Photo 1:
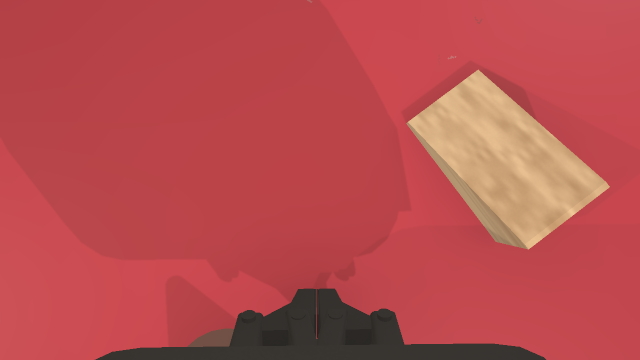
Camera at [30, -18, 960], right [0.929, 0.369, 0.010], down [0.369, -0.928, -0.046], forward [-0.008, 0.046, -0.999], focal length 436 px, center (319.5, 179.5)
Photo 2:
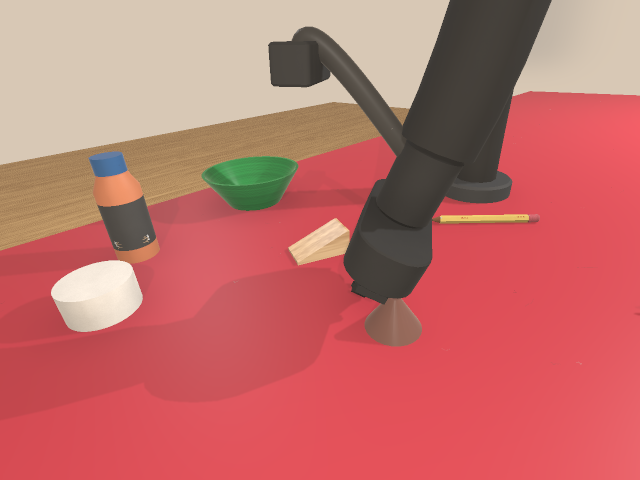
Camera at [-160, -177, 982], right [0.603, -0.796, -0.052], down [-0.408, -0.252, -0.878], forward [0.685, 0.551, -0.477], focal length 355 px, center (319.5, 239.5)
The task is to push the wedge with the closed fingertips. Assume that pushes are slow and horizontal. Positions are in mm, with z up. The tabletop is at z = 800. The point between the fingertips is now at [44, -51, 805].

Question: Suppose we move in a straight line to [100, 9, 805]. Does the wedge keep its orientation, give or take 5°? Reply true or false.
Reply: false
